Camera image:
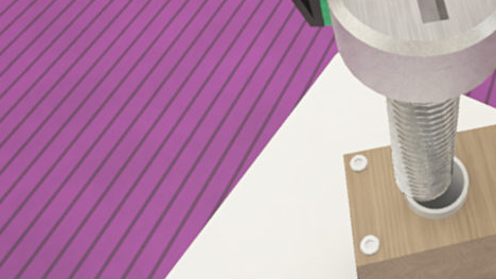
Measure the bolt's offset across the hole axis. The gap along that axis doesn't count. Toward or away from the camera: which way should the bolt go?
Away from the camera

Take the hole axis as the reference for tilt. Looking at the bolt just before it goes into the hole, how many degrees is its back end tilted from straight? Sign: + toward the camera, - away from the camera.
+3°

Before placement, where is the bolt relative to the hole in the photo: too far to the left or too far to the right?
It's too far to the left.

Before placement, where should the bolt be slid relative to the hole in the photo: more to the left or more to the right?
It should be slid more to the right.

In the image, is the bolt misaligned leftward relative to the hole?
Yes
